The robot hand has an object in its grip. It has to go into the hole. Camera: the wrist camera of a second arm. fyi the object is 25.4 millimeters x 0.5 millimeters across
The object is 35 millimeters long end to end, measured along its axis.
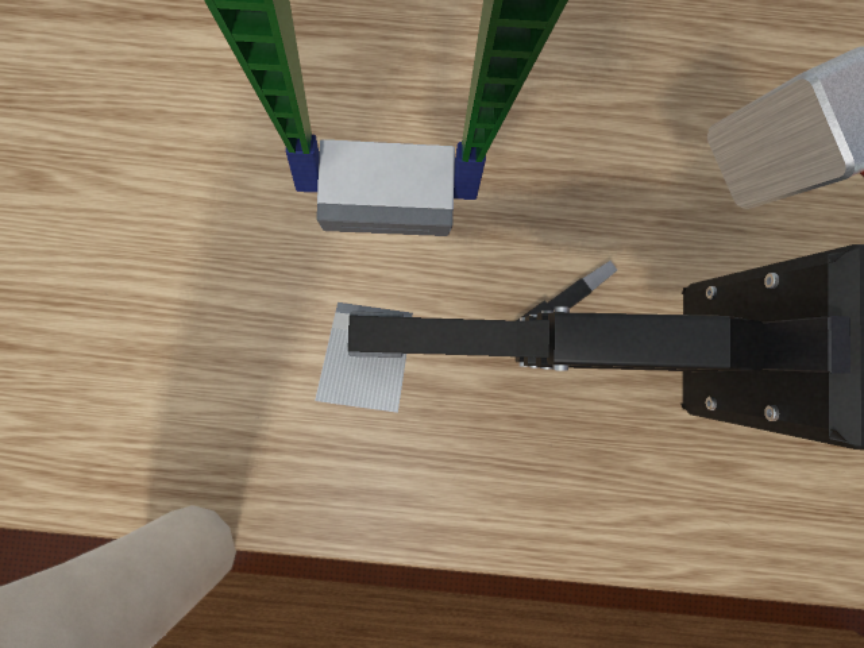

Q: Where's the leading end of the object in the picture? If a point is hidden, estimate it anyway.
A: (375, 307)
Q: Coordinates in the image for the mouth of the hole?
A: (385, 228)
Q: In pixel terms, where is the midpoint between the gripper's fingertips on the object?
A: (351, 334)
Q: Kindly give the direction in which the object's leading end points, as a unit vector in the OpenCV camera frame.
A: [0.11, -0.86, 0.50]
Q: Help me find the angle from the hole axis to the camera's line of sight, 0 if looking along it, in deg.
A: 78
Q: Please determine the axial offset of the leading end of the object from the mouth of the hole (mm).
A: 23
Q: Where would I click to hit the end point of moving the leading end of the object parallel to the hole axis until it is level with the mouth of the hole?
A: (377, 240)
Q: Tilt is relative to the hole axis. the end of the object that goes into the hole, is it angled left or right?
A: right
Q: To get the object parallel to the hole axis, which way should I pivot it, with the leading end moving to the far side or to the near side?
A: Near side
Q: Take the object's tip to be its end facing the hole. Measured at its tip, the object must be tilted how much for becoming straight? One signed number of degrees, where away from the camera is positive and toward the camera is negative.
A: -26°
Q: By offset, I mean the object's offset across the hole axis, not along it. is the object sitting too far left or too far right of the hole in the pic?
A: too far left
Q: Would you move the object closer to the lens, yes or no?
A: Yes
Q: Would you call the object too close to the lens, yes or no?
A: No
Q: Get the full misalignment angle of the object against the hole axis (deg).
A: 27
